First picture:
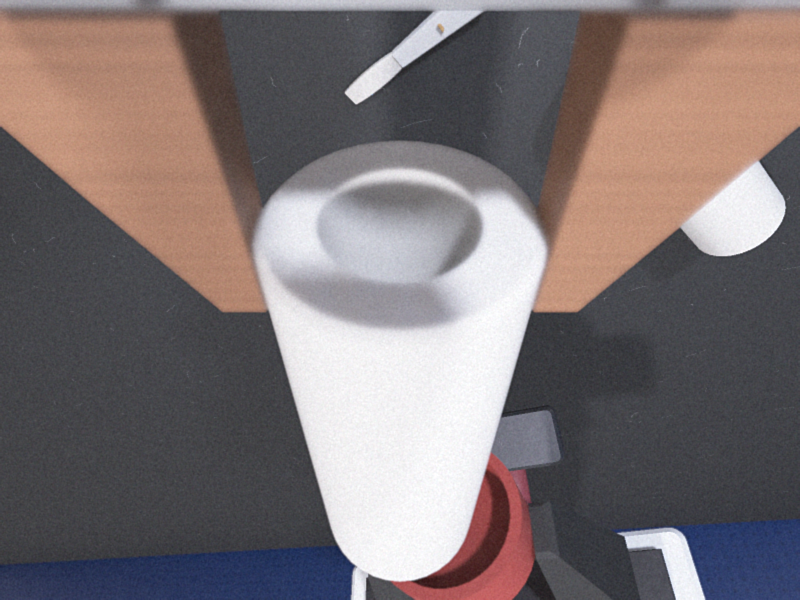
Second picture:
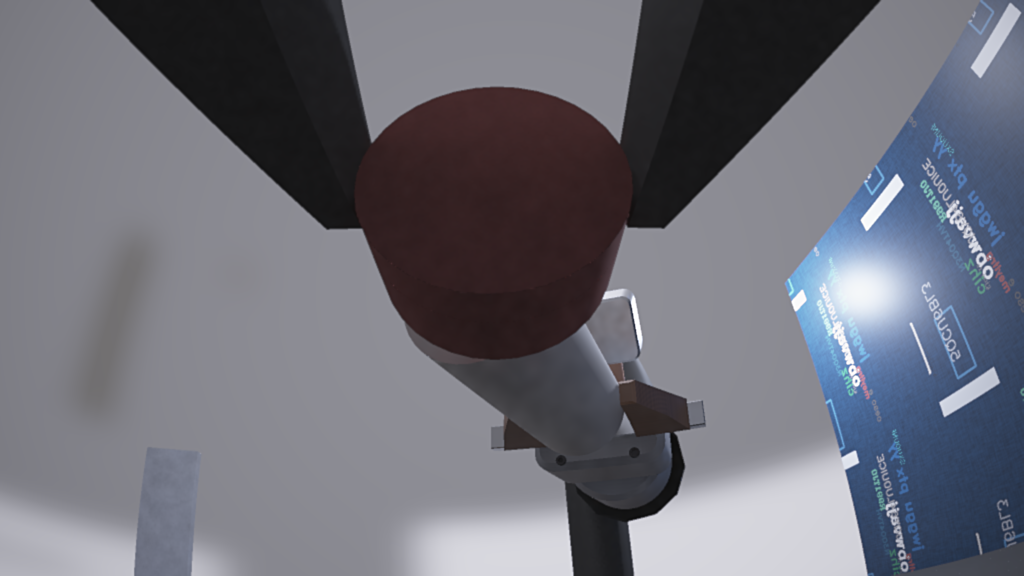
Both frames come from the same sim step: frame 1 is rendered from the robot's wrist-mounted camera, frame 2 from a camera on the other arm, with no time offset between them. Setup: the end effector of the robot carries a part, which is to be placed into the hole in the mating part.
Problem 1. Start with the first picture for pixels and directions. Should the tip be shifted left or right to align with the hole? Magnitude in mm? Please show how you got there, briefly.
Tip at (400, 503), hole at (442, 513)
Gap along the axis ≈ 18.9 mm
Pushed straight in, it lands at (422, 525)
Its miss has a component of 20.4 px left
Scale that way ≈ 3.25 px/mm
Offset = 20.4 / 3.25 = 6.3 mm
So: Right, 6.3 mm
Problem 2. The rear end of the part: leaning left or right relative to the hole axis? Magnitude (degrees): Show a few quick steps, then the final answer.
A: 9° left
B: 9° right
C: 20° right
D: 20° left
Tip at (400, 503)
50 mm back along its center line: (400, 413)
If it were straight, that would be at (315, 421)
The difference has a component of 79.2 px right
At about 4.56 px/mm, that's 79.2 / 4.56 = 17.4 mm
Its rear end leans asin(17.4 / 50) = 20° that way, so its tip points left
So: C
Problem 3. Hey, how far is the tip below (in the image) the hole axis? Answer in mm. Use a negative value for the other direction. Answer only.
2.7
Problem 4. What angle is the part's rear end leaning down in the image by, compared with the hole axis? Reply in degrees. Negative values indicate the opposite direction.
0
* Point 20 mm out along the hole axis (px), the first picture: (420, 489)
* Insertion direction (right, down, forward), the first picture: [0.35, 0.60, 0.72]
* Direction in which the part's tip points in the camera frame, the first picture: [0.00, 0.64, 0.77]
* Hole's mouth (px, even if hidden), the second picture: (496, 252)
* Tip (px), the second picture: (472, 288)
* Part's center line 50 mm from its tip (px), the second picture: (538, 364)
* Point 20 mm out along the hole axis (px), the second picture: (499, 301)
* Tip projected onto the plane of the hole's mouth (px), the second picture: (466, 242)
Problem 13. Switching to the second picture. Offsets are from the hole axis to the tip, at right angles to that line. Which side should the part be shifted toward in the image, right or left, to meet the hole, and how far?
Right, 5.9 mm
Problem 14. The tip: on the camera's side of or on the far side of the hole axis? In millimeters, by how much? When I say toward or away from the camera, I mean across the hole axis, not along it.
Far side, 3.4 mm
